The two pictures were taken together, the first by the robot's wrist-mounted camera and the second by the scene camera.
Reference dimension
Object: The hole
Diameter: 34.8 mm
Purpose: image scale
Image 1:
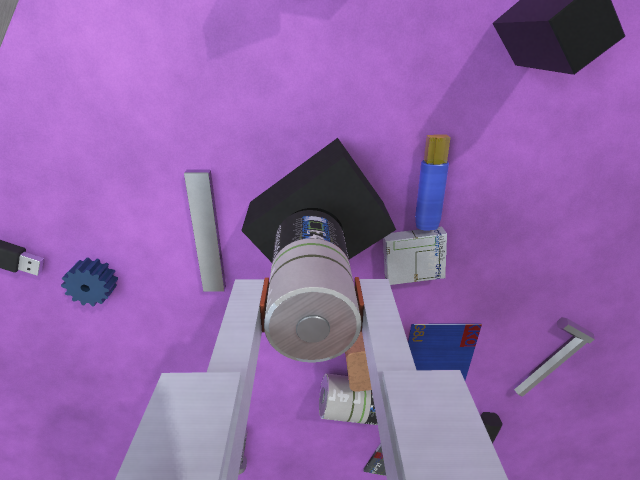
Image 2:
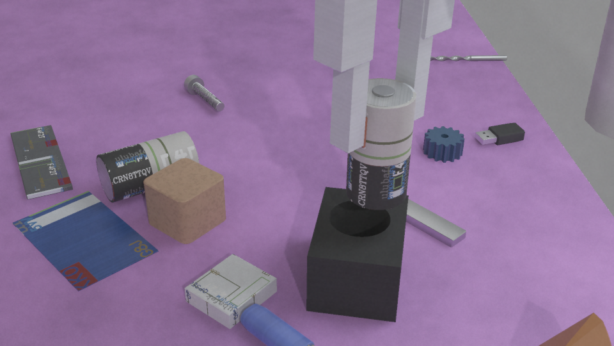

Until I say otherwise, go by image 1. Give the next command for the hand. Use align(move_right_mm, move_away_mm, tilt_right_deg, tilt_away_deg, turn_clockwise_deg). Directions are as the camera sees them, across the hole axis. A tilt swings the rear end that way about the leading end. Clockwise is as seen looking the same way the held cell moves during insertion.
align(1.3, 9.4, 0, 0, 0)
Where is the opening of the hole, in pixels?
[312, 237]
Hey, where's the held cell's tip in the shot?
[309, 241]
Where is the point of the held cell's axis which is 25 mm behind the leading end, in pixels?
[310, 269]
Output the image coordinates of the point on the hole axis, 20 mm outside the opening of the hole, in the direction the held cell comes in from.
[313, 256]
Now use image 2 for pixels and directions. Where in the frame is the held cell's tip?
[376, 192]
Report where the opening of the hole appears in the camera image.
[359, 217]
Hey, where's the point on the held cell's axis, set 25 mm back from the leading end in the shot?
[378, 153]
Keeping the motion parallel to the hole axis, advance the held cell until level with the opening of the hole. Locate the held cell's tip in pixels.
[373, 224]
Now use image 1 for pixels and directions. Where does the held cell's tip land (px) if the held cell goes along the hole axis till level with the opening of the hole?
[309, 221]
